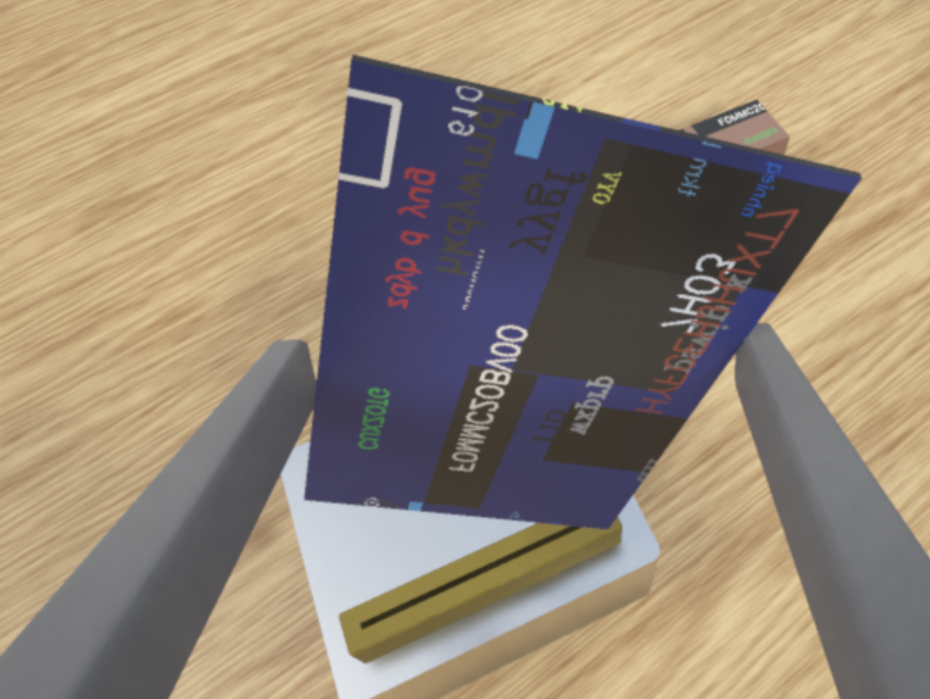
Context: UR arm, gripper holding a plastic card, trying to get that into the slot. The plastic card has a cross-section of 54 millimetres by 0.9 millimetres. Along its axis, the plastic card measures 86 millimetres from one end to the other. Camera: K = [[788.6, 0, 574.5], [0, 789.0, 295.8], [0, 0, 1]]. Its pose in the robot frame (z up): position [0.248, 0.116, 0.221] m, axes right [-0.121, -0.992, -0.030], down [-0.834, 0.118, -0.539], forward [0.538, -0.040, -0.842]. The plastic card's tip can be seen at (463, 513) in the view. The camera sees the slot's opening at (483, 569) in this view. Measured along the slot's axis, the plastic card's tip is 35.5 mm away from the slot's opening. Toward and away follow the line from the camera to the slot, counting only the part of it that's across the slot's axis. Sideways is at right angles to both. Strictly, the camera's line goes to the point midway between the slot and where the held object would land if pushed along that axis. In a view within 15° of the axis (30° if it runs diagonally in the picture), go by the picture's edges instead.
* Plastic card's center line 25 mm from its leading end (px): (494, 439)
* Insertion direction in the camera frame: [0.03, 0.54, 0.84]
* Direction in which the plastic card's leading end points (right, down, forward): [-0.29, 0.65, 0.70]
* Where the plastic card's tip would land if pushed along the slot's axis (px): (487, 564)
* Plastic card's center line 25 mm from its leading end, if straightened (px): (438, 462)
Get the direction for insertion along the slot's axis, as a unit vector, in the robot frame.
[0.00, 0.00, -1.00]
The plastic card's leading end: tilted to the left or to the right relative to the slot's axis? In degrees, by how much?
Left, 21.3°
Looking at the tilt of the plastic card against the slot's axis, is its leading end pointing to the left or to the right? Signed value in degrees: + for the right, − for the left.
-21.3
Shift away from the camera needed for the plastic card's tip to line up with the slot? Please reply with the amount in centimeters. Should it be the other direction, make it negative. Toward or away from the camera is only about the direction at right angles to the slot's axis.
-0.05
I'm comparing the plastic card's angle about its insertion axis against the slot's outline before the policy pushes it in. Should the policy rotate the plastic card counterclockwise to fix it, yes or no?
Yes.
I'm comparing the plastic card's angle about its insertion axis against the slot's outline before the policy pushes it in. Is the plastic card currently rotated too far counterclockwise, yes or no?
No.
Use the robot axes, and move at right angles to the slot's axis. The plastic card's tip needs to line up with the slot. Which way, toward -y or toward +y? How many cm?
+y, 0.10 cm
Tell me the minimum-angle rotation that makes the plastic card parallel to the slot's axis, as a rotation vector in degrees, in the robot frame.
[-20, -8, 0]
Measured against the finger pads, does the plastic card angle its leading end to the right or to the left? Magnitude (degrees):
Left, 18.9°
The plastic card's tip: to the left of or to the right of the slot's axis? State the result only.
Right
